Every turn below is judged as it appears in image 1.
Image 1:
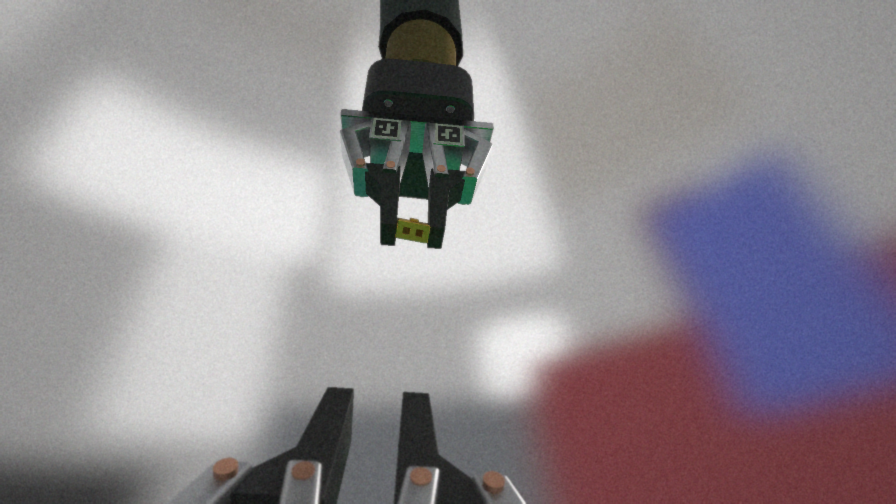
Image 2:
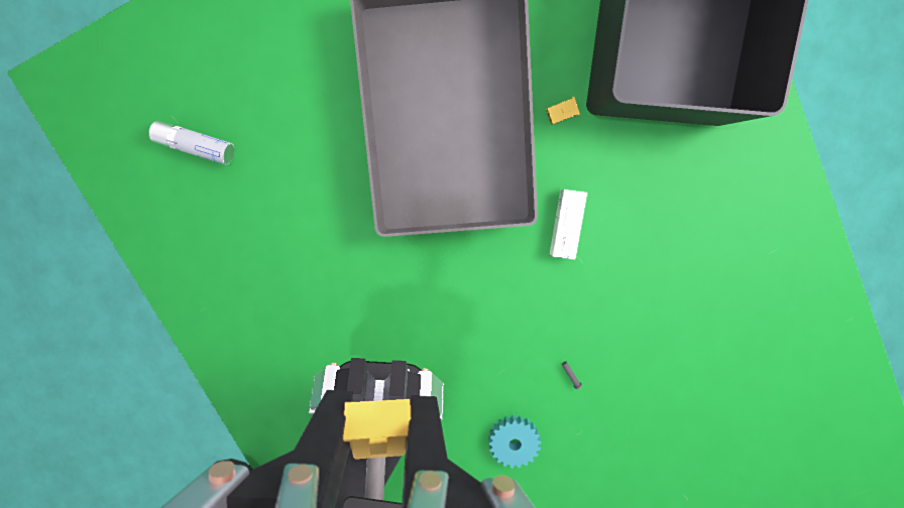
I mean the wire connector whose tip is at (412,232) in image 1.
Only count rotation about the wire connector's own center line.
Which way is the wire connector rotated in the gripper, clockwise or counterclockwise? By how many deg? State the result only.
7° clockwise
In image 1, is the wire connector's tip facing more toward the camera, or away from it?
toward
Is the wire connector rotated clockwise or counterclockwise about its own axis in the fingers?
clockwise
